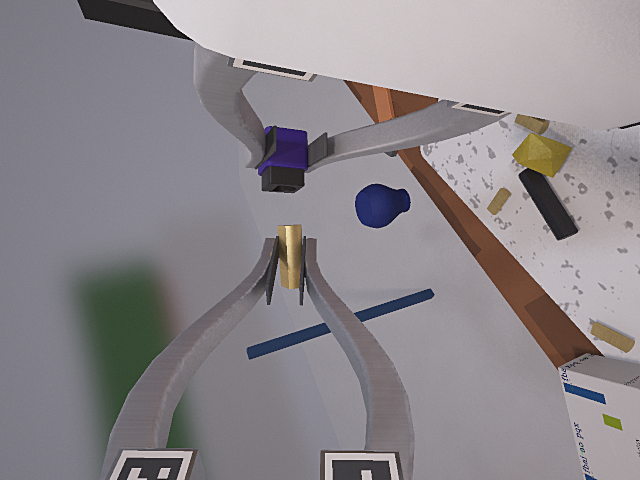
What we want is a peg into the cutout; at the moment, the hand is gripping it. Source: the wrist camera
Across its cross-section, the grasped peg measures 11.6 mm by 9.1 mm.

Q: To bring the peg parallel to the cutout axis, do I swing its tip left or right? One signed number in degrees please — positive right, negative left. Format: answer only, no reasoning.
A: 3
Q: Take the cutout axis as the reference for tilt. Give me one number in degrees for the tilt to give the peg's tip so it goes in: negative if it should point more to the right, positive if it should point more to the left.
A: -3°
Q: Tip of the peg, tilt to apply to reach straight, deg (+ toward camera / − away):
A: -9°
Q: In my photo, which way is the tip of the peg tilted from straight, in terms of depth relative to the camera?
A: Toward the camera
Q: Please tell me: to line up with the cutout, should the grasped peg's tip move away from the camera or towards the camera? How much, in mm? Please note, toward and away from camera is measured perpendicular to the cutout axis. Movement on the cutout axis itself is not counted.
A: away, 0.7 mm
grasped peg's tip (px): (288, 225)
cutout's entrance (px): (282, 188)
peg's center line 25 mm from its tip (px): (291, 281)
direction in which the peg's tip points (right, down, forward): [-0.05, -0.99, -0.09]
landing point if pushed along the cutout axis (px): (288, 188)
